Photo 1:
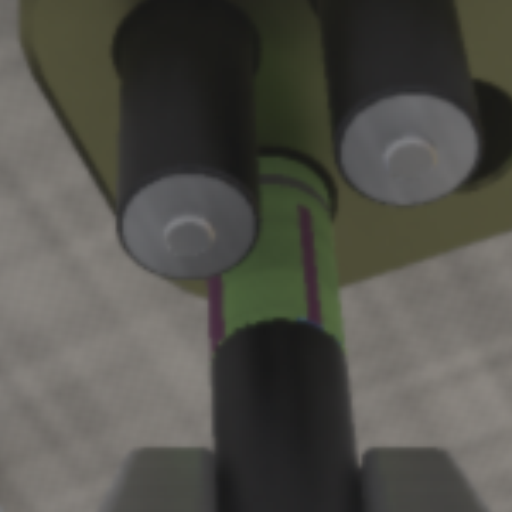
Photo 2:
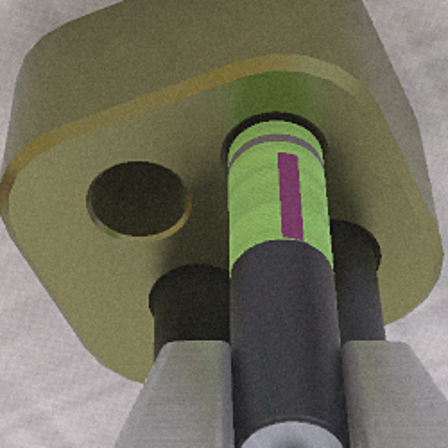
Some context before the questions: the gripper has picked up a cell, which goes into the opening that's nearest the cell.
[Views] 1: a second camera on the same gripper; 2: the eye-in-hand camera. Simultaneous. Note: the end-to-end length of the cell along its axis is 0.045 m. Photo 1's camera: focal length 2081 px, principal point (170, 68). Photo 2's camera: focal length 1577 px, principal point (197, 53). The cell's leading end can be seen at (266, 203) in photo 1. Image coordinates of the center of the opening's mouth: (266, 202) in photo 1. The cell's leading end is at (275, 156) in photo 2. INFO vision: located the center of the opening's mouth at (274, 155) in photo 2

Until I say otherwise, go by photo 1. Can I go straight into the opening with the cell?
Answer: Yes. It's lined up and straight, so push it straight in.

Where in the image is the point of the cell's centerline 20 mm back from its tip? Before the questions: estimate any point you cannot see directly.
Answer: (278, 366)

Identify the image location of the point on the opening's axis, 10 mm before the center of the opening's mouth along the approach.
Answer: (271, 278)

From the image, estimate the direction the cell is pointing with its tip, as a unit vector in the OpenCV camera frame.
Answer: [-0.01, -0.57, 0.82]

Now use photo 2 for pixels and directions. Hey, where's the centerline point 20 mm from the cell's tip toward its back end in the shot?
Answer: (281, 277)

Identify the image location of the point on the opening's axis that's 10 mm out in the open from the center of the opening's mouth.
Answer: (278, 213)

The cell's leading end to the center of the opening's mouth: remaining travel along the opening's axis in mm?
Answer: 0.2 mm

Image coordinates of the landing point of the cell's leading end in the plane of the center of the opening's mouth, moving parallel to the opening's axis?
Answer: (275, 155)

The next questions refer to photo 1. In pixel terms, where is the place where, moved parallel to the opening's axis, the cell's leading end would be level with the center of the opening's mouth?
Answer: (266, 201)
